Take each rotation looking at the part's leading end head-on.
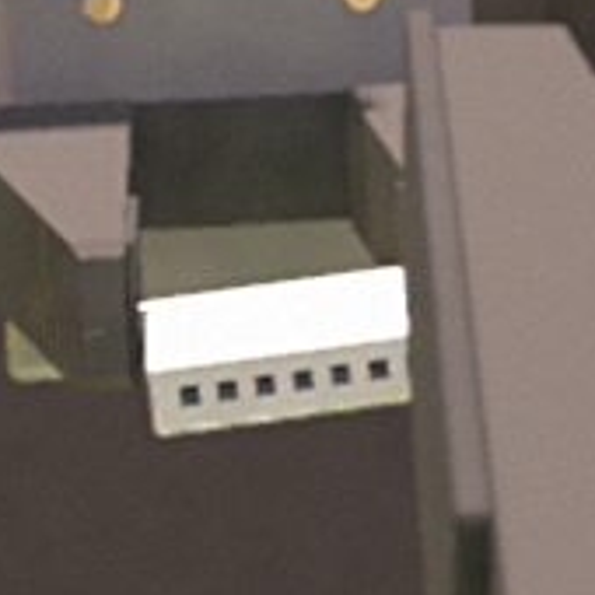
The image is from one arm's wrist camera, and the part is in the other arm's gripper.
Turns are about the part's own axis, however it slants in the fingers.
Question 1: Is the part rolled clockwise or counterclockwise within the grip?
counterclockwise
